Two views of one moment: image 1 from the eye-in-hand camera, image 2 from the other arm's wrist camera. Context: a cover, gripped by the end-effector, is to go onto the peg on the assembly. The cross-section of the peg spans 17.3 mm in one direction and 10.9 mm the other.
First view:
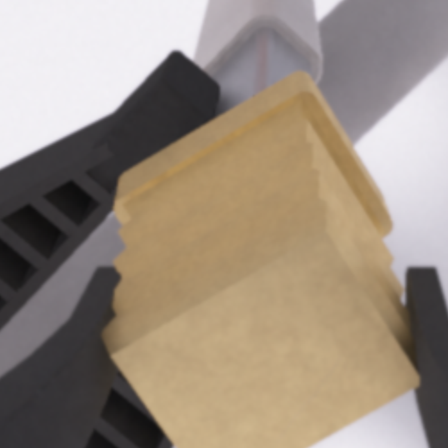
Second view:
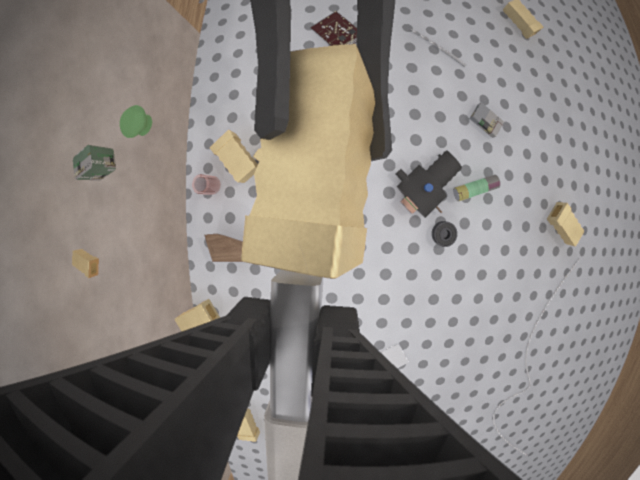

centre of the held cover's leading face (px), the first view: (252, 190)
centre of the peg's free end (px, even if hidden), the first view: (246, 163)
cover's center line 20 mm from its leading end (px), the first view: (258, 251)
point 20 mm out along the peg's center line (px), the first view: (242, 219)
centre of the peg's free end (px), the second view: (300, 275)
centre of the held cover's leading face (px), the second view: (309, 262)
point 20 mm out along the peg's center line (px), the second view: (305, 190)
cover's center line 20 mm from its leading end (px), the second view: (319, 176)
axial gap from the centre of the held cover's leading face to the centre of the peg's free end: 3 mm
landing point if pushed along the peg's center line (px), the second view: (308, 277)
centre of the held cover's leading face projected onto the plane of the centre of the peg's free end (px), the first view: (253, 181)
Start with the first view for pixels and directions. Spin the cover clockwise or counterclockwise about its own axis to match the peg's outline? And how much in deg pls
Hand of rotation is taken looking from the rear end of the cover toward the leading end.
16° counterclockwise
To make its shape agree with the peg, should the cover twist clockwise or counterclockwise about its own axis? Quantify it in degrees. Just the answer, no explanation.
16° counterclockwise
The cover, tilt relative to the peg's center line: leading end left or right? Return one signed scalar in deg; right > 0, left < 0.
-3
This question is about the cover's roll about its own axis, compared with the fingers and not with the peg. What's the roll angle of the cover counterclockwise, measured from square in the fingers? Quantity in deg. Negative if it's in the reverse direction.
31
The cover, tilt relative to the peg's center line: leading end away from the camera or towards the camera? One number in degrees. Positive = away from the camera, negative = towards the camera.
0
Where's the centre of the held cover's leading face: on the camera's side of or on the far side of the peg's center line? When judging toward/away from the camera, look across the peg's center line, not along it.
far side
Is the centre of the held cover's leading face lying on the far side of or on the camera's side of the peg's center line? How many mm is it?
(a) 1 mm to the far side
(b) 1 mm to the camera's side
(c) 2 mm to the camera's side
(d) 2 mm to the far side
d
